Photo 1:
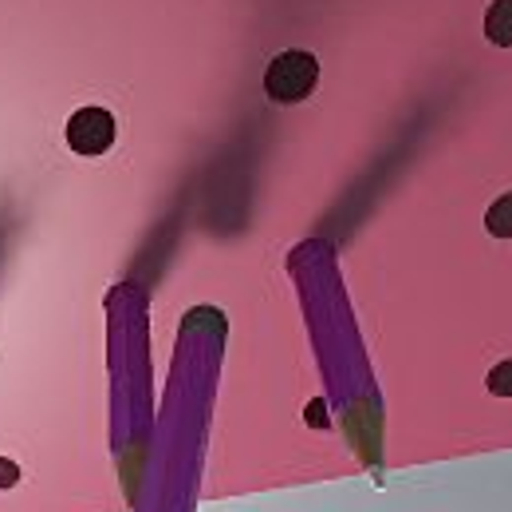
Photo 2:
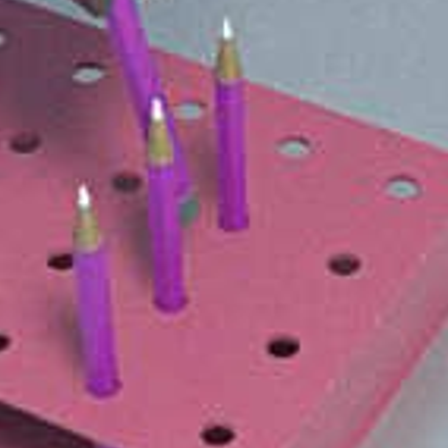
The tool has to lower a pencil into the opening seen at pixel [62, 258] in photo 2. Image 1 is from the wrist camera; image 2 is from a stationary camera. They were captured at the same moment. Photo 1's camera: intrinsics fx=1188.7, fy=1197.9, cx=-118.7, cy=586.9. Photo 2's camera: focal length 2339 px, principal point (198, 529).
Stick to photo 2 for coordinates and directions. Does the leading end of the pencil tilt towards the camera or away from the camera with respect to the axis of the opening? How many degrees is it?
away, 3°
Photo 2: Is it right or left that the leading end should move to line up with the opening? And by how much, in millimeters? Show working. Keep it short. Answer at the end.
Leading end at (186, 216), opening at (62, 258)
Gap along the axis ≈ 17.5 mm
Pushed straight in, it lands at (189, 266)
Its miss has a component of 125.7 px right
Scale that way ≈ 3.94 px/mm
Offset = 125.7 / 3.94 = 31.9 mm
Final answer: left, 31.9 mm
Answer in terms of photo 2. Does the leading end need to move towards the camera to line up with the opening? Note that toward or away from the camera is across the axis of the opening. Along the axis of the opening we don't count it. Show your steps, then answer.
Photo 2: leading end at (186, 216), opening at (62, 258)
Photo 1: leading end at (204, 324), opening at (91, 131)
Let g be the gap along the axis, d the offset away from photo 2's camera, and s the offset to the right in photo 2
s ≈ 31.9 mm
In photo 2 it looks 6.8 mm out along the axis: 0.7 g + 0.71 d - 0.03 s = 6.8
In photo 1 it looks 31.3 mm out along the axis: 0.36 g - 0.67 d + 0.65 s = 31.3
Solving: g = 17.5 mm, d = -6.4 mm
Final answer: no
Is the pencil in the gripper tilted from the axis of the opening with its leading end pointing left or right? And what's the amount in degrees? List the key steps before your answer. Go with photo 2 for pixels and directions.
Leading end at (186, 216)
50 mm back along its center line: (140, 75)
If it were straight, that would be at (177, 61)
The difference has a component of 37.5 px left
At about 4.34 px/mm, that's 37.5 / 4.34 = 8.6 mm
Its rear end leans asin(8.6 / 50) = 10° that way, so its leading end points right
Final answer: right, 10°
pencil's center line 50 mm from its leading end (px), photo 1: (171, 481)
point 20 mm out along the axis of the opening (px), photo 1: (91, 181)
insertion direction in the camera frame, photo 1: [0.13, -0.66, 0.74]
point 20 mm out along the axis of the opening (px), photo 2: (55, 202)
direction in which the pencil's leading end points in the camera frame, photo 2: [0.21, 0.55, 0.81]
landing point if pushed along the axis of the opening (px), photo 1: (197, 275)
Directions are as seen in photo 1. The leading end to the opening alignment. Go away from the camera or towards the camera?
towards
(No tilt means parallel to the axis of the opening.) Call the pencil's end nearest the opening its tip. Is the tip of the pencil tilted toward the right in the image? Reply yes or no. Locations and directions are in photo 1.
yes
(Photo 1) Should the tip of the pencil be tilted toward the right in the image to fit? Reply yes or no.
no
